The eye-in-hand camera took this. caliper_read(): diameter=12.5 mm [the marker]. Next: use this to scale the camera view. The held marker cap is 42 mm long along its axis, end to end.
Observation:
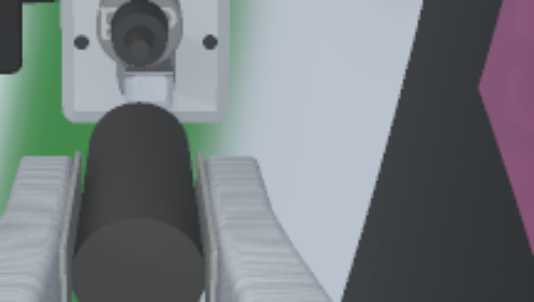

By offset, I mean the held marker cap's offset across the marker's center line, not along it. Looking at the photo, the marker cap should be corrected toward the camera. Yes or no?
Yes
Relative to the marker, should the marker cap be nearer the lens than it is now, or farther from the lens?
Nearer
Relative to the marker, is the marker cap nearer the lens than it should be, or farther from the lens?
Farther
